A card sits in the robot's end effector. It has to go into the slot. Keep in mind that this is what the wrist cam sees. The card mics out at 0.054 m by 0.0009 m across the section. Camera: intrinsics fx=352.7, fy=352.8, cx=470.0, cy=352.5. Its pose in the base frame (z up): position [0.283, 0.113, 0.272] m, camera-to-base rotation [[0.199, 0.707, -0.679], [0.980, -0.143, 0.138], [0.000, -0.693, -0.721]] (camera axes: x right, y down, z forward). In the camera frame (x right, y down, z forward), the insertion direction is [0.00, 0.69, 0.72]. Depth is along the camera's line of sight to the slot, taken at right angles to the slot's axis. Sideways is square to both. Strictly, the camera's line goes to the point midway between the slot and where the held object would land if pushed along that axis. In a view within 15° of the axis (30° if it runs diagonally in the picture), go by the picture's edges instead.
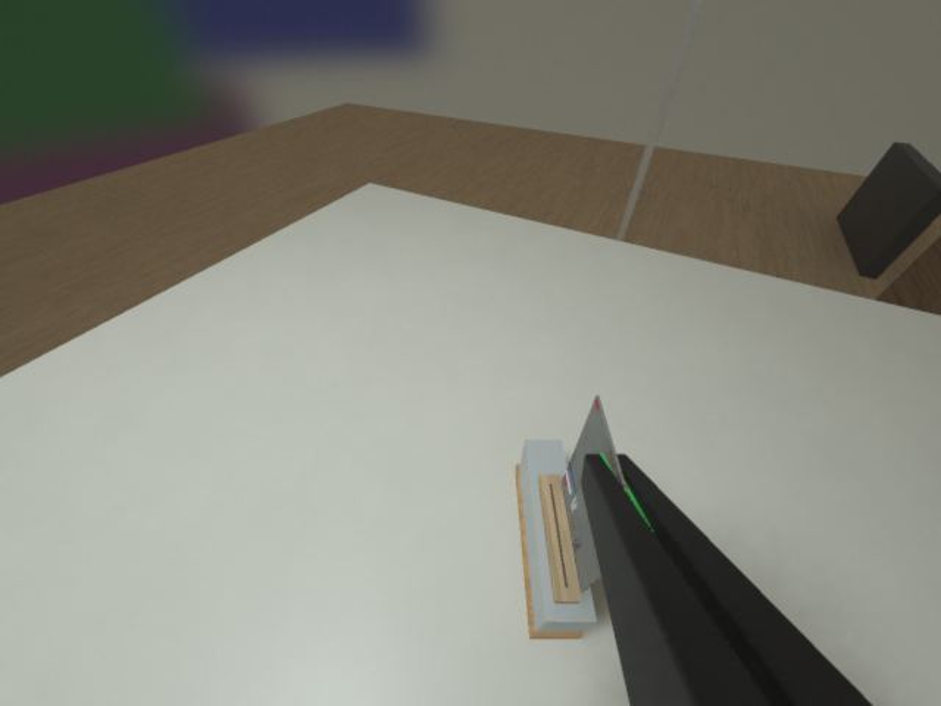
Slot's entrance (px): (558, 530)
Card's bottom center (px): (571, 531)
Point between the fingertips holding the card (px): (601, 467)
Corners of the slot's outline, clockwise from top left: (550, 485), (552, 485), (567, 584), (565, 584)
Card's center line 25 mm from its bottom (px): (581, 515)
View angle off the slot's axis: 21°
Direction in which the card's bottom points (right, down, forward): [0.03, 0.67, 0.74]
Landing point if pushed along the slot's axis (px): (566, 539)

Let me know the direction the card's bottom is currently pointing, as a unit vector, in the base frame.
[-0.02, 0.03, -1.00]

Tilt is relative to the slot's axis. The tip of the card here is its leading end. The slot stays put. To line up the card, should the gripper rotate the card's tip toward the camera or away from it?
Rotate the tip 2° toward the camera.

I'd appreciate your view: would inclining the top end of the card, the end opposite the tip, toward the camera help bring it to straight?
No

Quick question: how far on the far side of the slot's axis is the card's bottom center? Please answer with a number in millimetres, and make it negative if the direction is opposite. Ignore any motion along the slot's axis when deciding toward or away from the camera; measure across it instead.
-1

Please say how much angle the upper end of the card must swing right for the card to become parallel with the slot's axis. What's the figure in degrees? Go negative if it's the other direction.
0

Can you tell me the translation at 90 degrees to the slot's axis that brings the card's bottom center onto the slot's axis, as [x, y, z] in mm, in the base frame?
[-5.4, -2.7, 0.0]

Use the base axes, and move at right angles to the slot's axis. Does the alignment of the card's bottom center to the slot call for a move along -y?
Yes
